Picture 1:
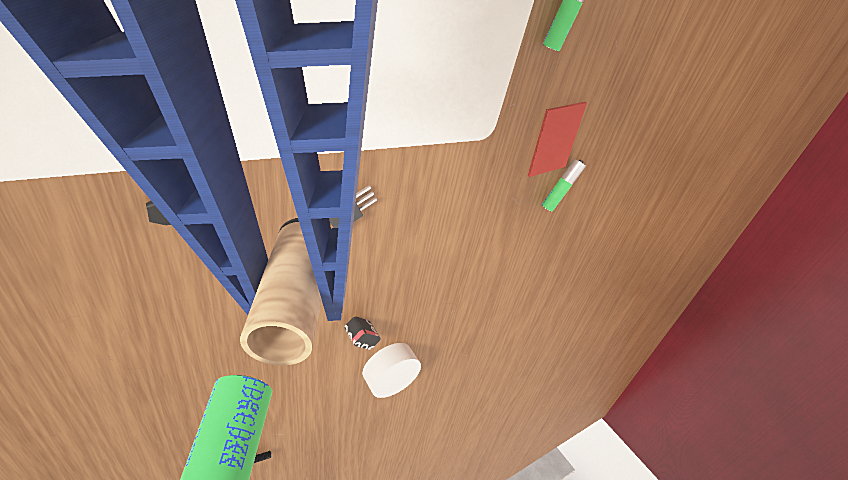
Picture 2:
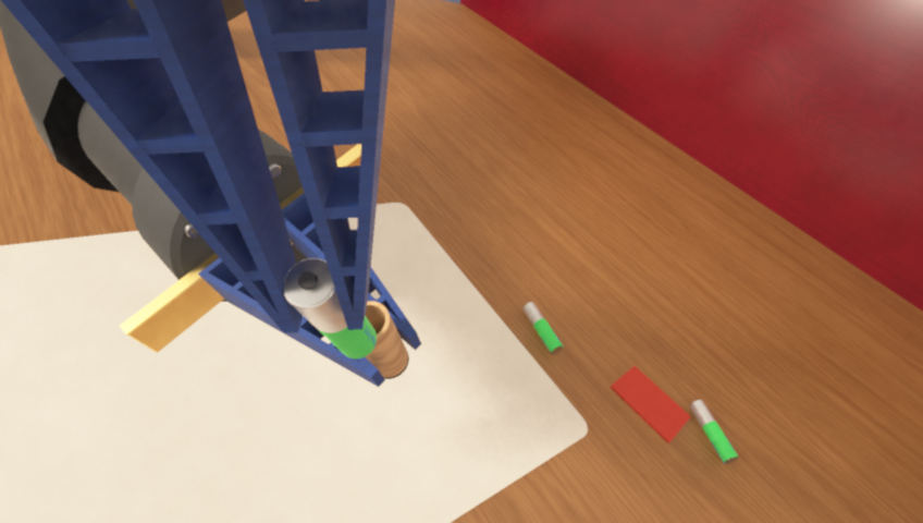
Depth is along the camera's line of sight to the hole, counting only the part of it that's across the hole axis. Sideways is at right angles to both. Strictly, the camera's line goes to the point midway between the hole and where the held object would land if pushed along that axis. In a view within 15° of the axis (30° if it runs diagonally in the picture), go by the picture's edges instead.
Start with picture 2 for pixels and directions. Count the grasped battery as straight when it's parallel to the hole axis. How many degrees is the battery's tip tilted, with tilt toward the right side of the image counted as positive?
-4°
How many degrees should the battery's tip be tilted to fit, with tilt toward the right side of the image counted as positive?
4°
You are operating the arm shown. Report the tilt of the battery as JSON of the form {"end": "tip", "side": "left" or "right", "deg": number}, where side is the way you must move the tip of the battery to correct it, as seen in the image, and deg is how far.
{"end": "tip", "side": "right", "deg": 4}
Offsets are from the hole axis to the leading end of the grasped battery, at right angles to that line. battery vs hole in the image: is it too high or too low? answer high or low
low
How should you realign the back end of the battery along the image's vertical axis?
Tilt it up
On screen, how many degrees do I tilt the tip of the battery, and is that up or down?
8°, down
